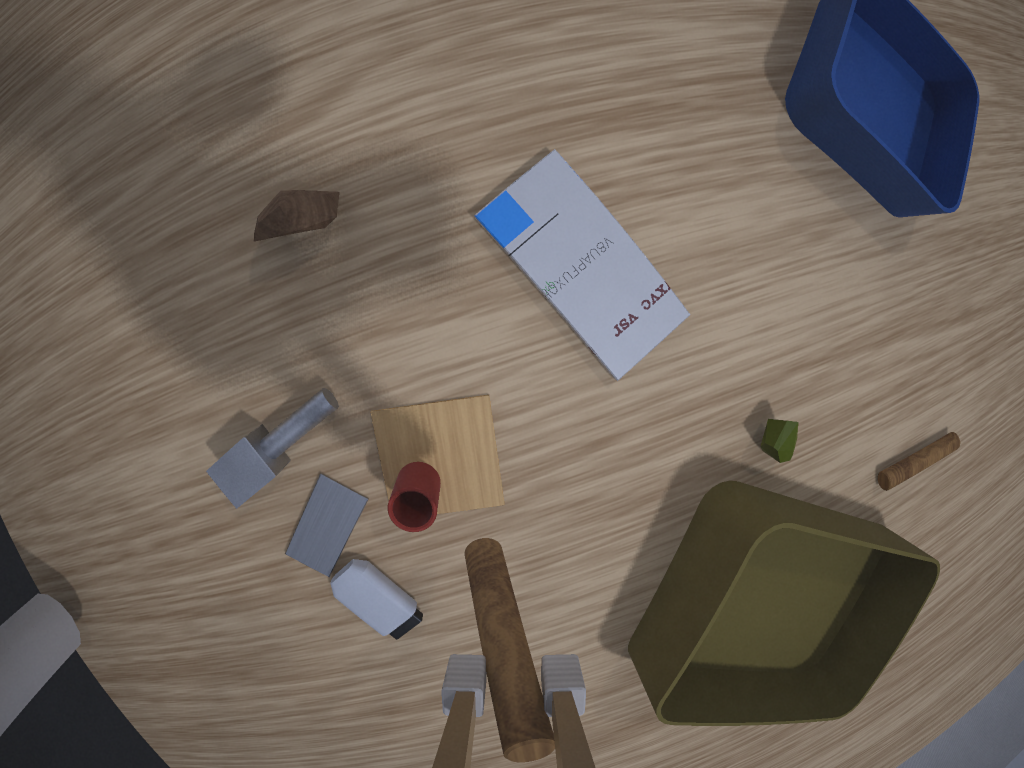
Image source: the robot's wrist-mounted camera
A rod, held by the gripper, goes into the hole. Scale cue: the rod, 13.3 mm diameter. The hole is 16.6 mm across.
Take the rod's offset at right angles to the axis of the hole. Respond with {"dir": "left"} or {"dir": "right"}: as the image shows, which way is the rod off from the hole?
{"dir": "right"}

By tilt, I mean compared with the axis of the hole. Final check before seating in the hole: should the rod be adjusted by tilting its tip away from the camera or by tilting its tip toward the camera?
It should be adjusted by tilting its tip 13° away from the camera.

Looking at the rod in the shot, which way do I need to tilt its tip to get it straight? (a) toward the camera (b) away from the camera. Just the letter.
b

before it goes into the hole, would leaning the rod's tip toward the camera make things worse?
yes

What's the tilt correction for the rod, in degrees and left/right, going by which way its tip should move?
8° right

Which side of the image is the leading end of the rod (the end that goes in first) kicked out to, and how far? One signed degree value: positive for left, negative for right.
8°

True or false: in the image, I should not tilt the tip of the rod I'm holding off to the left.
True
